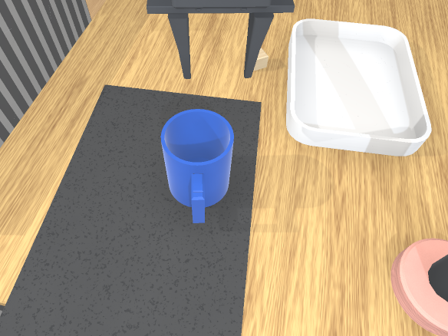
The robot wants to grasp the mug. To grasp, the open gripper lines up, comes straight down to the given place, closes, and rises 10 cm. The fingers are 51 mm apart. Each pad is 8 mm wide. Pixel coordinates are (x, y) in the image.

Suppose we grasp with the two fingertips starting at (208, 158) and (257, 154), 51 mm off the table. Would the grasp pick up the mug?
Yes.
